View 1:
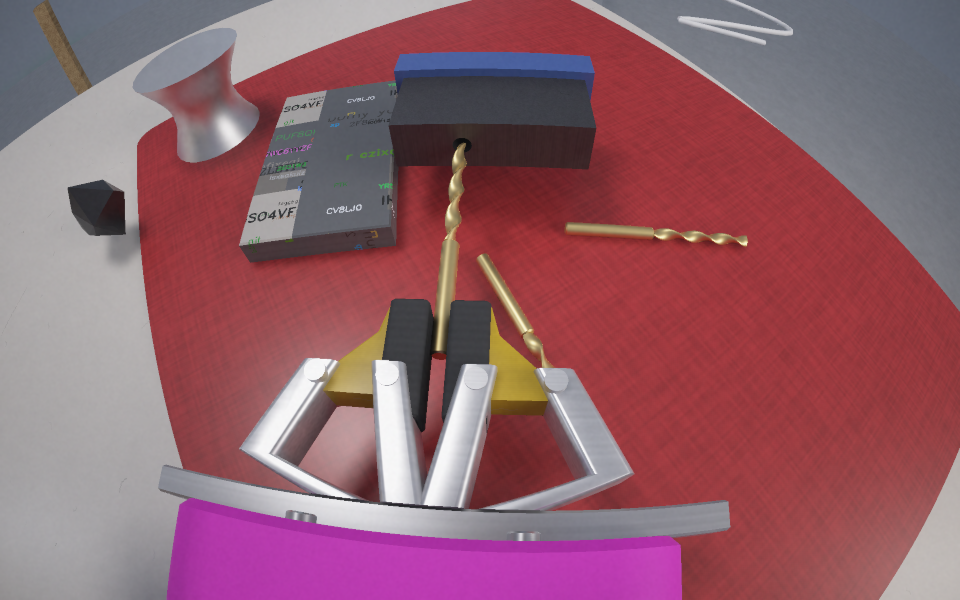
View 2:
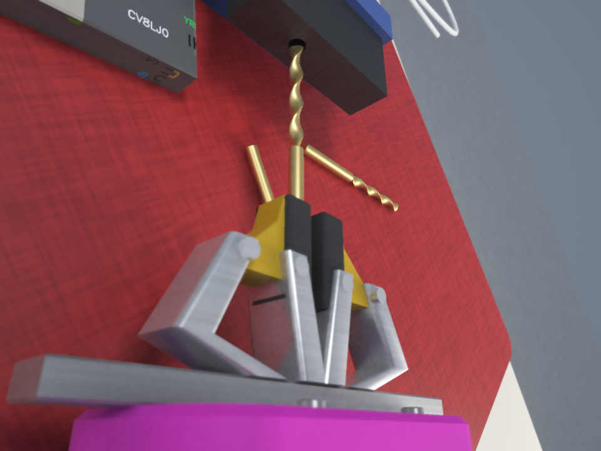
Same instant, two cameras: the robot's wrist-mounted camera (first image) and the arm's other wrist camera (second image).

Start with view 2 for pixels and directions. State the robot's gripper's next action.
It's lined up and straight, so push it straight in.

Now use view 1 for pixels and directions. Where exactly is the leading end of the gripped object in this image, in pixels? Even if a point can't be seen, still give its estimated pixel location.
(461, 147)

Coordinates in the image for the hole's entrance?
(462, 145)

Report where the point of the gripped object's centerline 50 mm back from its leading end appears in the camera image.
(446, 285)

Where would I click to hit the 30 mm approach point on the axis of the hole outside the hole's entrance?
(454, 218)

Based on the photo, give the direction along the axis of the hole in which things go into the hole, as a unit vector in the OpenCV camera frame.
[0.04, -0.85, 0.53]

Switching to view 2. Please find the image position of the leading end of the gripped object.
(296, 47)

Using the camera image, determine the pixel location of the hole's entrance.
(296, 45)

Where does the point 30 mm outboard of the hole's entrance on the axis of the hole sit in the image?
(296, 124)

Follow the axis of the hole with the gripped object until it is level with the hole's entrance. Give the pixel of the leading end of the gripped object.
(296, 45)

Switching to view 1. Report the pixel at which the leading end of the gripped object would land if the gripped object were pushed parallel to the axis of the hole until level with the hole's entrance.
(461, 145)
